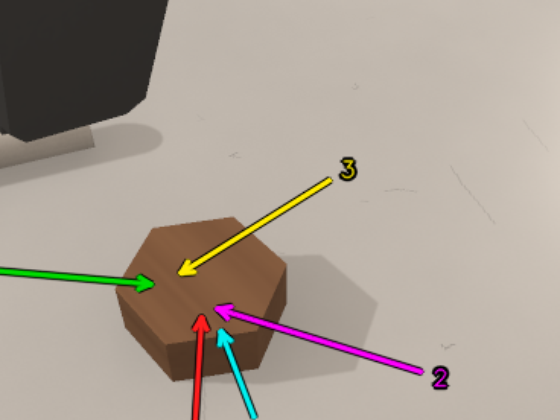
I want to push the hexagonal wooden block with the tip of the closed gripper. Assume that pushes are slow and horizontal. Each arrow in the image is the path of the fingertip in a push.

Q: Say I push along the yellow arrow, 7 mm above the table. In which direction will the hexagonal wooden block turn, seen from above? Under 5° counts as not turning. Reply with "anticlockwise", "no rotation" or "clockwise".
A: anticlockwise
